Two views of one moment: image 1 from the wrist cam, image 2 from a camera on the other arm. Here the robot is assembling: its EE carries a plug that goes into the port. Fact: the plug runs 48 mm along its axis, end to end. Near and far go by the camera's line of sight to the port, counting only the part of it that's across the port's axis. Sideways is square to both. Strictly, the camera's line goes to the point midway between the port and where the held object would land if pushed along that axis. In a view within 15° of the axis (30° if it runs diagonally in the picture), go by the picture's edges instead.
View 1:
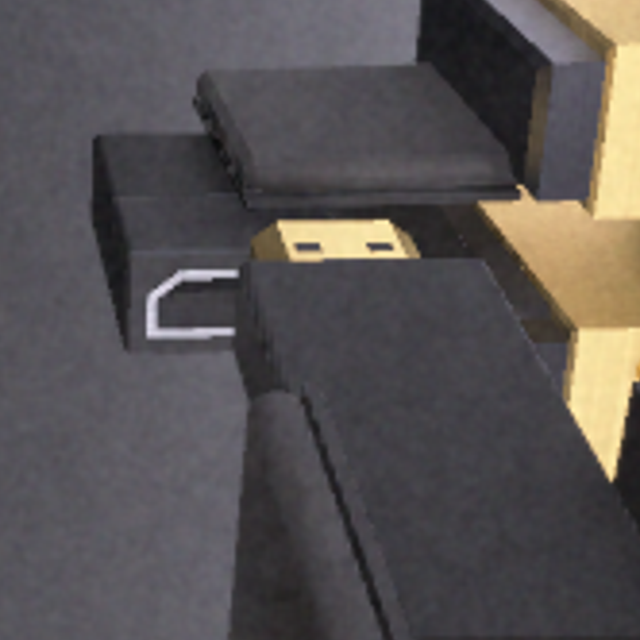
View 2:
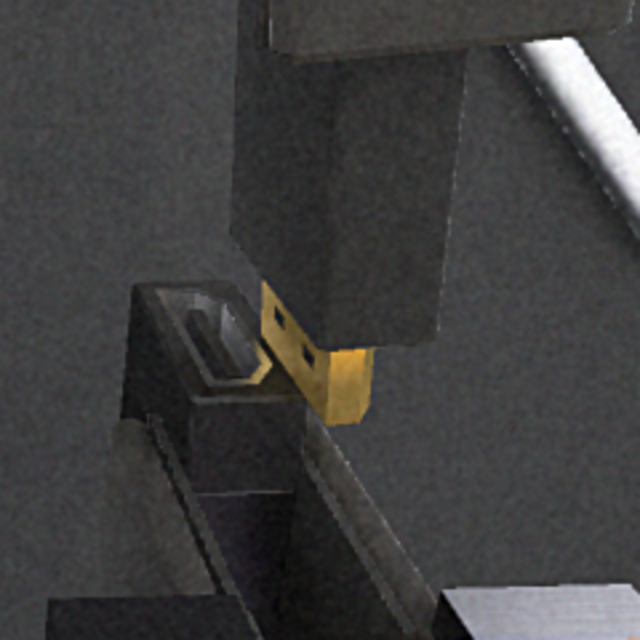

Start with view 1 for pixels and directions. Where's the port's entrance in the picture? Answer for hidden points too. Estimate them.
[237, 302]

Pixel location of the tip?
[329, 241]

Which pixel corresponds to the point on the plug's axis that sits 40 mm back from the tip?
[479, 589]

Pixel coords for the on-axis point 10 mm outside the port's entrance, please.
[263, 367]

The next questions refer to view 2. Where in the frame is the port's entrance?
[215, 333]

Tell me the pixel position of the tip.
[316, 376]

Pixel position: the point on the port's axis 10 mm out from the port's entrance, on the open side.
[226, 239]

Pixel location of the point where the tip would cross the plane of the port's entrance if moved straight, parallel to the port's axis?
[316, 380]

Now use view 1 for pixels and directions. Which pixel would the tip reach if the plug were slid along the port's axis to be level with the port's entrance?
[328, 239]

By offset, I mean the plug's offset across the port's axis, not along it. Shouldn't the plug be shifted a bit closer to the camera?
No

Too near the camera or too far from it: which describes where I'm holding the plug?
Too near the camera.

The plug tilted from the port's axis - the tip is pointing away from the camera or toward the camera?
toward

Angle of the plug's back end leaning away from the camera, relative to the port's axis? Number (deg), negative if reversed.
3

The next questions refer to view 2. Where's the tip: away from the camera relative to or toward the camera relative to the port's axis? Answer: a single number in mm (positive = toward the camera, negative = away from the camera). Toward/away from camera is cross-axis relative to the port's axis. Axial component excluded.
4.4

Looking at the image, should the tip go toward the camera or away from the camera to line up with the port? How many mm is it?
away, 4.4 mm
